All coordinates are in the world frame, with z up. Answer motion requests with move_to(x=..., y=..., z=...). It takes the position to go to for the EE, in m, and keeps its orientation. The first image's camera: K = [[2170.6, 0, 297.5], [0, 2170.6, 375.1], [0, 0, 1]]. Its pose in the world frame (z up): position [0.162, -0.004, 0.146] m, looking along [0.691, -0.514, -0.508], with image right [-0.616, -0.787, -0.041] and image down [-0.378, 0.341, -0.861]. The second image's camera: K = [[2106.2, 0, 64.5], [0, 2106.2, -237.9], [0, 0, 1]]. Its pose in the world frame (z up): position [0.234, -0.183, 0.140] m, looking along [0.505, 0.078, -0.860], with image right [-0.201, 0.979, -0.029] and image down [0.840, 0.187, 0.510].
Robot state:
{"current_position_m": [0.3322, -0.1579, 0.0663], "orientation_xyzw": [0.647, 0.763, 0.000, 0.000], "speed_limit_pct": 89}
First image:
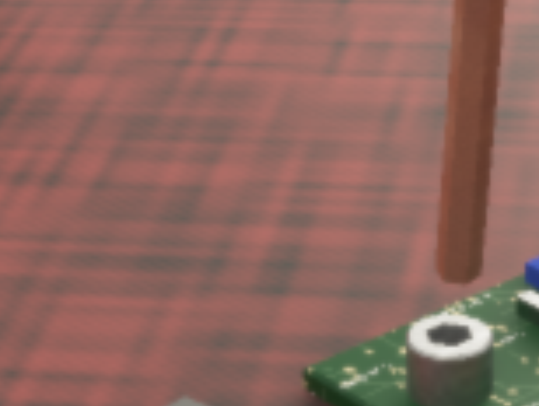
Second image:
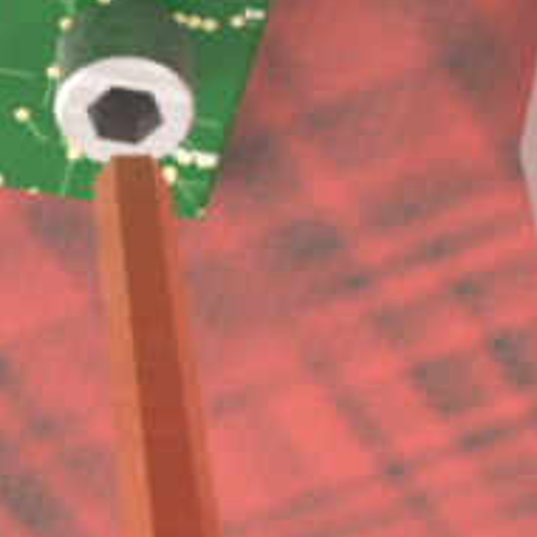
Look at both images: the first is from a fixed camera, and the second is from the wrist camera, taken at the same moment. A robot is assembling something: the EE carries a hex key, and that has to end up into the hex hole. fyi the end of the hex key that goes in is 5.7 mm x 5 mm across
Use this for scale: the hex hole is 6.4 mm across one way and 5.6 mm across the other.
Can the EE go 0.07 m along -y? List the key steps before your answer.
Now at [0.3322, -0.1579, 0.0663]
Move by [0.0000, -0.0700, 0.0000]
x: 0.3322 + 0.0000 = 0.3322
y: -0.1579 - 0.0700 = -0.2279
z: 0.0663 + 0.0000 = 0.0663
Answer: move_to(x=0.3322, y=-0.2279, z=0.0663)
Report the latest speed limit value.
89%
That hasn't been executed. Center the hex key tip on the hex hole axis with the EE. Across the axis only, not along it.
move_to(x=0.3339, y=-0.1579, z=0.0663)
